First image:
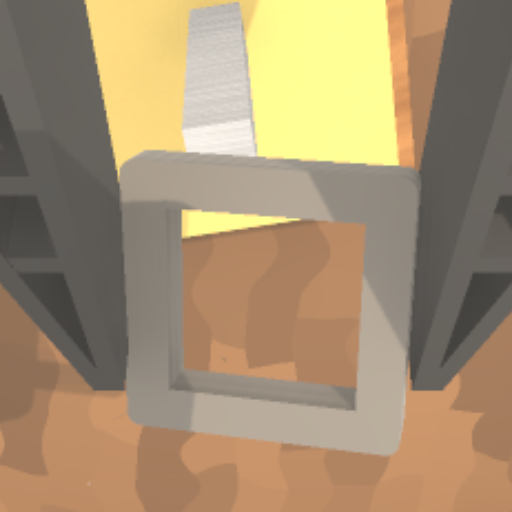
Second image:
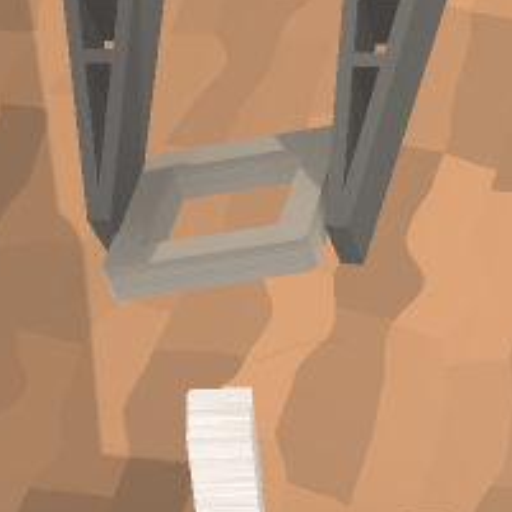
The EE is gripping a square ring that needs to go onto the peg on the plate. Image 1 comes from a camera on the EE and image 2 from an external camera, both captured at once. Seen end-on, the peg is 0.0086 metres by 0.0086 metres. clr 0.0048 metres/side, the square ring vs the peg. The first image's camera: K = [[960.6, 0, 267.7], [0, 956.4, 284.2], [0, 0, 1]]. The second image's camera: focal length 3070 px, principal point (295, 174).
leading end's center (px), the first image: (272, 293)
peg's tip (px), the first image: (221, 155)
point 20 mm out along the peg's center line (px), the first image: (223, 232)
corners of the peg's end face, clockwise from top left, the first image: (181, 129), (250, 119), (260, 180), (194, 190)
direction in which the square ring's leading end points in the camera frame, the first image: [0.22, -0.33, 0.92]
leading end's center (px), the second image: (235, 227)
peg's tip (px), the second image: (219, 412)
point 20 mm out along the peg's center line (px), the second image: (207, 309)
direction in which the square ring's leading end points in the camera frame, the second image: [0.29, 0.84, 0.47]
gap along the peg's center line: 34 mm
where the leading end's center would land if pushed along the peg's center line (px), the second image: (254, 409)
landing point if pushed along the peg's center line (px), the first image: (258, 147)
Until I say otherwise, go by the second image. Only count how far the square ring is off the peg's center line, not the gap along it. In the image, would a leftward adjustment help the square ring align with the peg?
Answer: Yes
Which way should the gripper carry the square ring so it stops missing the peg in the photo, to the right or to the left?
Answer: It should carry it to the left.
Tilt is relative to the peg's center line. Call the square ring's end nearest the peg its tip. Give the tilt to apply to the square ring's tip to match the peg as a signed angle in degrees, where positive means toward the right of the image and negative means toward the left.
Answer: -12°
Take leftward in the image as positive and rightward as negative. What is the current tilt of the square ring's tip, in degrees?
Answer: -12°
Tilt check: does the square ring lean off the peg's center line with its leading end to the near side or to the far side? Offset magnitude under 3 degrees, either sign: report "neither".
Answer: near side
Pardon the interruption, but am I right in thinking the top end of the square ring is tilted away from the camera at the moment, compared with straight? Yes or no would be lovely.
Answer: Yes
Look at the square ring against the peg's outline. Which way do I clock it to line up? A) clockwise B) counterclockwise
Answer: B
